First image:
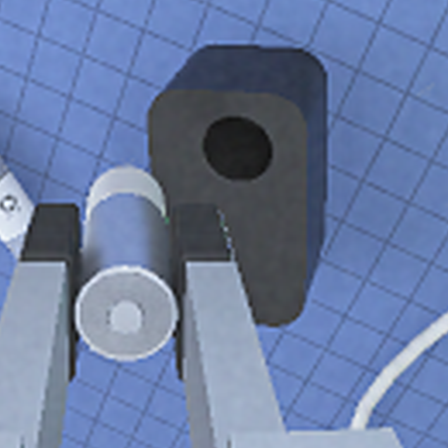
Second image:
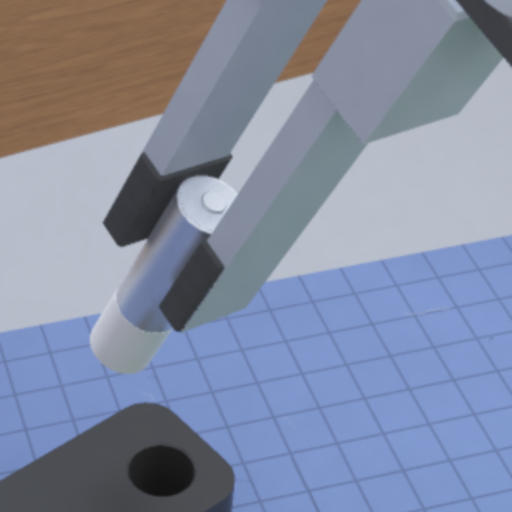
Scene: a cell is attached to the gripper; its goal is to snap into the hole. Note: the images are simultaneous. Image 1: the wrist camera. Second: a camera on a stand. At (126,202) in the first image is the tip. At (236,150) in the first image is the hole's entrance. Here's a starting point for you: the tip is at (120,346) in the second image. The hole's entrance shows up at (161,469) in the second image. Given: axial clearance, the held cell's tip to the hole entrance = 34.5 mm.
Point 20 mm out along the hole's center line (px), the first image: (218,183)
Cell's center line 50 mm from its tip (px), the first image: (126,282)
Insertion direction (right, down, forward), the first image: [0.33, -0.45, 0.83]
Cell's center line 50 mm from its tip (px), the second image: (189,240)
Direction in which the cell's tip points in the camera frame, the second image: [-0.32, 0.54, 0.78]
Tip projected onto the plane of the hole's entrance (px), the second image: (119,428)
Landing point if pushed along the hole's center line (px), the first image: (167,145)

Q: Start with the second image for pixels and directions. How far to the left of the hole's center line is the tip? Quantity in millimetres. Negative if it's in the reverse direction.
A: 12.3

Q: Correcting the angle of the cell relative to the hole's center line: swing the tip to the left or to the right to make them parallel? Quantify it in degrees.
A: Right, 19.9°

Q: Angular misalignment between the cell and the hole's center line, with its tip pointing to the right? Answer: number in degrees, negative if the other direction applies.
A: -19.9

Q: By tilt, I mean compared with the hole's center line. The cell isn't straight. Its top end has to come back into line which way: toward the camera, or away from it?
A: away

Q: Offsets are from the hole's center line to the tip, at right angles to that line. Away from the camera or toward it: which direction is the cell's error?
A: Away from the camera.

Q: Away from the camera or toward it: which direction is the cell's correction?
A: Toward the camera.

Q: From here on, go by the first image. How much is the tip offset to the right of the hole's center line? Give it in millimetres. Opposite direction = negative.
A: -19.3

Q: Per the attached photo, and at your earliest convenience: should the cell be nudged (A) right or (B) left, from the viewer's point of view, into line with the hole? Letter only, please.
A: A
